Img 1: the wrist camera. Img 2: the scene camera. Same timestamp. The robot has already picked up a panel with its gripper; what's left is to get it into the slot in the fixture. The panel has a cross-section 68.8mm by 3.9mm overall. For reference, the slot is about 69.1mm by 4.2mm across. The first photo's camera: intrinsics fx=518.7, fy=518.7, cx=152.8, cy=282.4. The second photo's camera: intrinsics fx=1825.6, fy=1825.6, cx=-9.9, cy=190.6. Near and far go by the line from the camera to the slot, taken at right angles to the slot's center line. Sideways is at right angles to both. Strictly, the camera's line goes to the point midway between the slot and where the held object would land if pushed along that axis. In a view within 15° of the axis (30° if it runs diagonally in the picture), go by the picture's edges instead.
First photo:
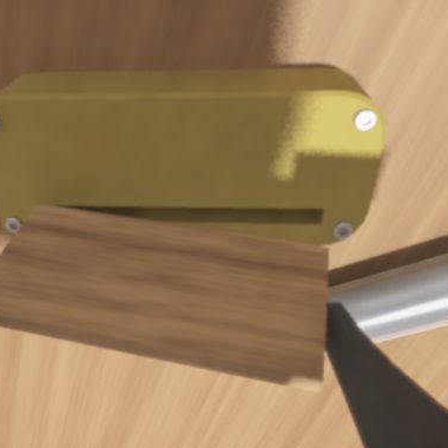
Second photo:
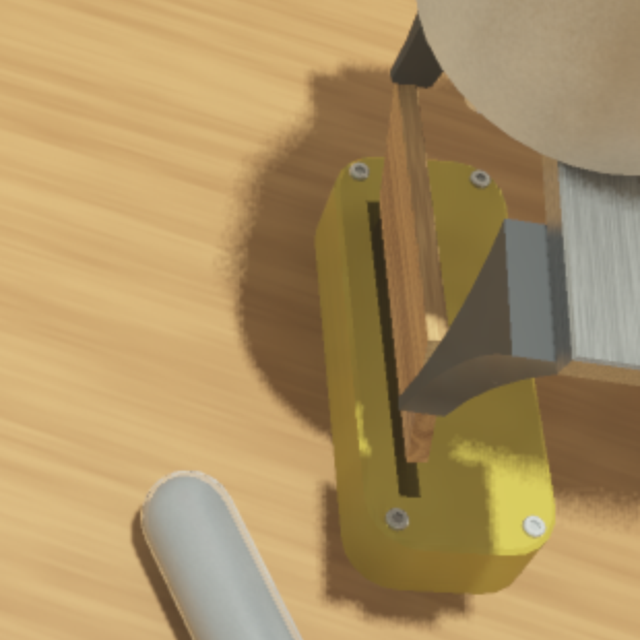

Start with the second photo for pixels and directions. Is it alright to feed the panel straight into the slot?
Not yet. Tilt the panel's rear end 11° to the right and 5° nearer to the camera, pivoting on its leading end. Turn it 3° anticlockwise, as seen from its rear end. Then push it straight in.
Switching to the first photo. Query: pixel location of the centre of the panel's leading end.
x=174, y=230
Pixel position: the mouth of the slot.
x=177, y=214
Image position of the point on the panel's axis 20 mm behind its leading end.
x=152, y=288
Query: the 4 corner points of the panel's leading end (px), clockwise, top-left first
x=37, y=202, x=329, y=246, x=325, y=260, x=40, y=215
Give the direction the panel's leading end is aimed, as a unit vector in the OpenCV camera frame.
[0.26, -0.67, 0.69]
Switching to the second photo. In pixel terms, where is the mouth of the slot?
x=392, y=341
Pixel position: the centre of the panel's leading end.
x=401, y=322
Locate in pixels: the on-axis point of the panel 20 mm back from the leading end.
x=412, y=255
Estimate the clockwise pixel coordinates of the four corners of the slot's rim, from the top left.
x=366, y=200, x=386, y=201, x=420, y=497, x=399, y=496
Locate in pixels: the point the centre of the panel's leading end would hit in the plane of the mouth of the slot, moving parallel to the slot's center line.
x=392, y=341
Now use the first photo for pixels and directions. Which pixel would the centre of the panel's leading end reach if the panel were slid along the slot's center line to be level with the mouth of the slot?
x=177, y=214
